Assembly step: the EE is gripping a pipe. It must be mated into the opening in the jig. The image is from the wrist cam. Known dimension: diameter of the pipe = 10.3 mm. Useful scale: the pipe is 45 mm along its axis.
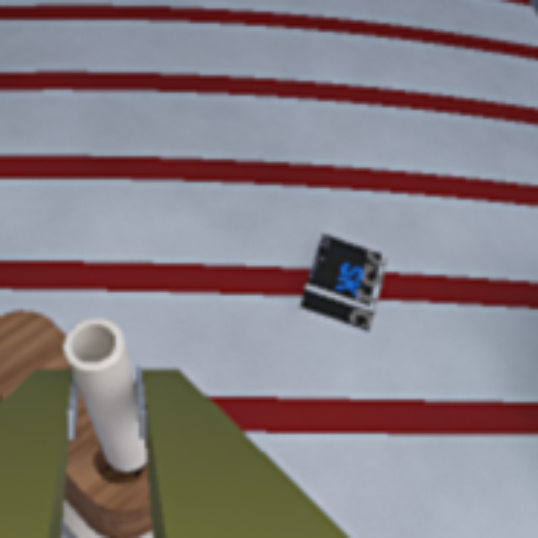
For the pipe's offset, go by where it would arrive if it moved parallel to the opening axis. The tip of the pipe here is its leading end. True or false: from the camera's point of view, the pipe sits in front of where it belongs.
True
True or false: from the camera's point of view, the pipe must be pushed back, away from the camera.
True
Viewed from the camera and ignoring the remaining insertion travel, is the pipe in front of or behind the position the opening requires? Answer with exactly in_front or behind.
in_front
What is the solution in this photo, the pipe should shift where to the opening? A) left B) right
A
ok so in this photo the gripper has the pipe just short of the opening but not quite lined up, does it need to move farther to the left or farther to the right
farther to the left
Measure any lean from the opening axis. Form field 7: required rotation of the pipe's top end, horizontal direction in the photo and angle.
Right, 9°
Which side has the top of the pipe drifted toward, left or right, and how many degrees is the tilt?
Left, 9°
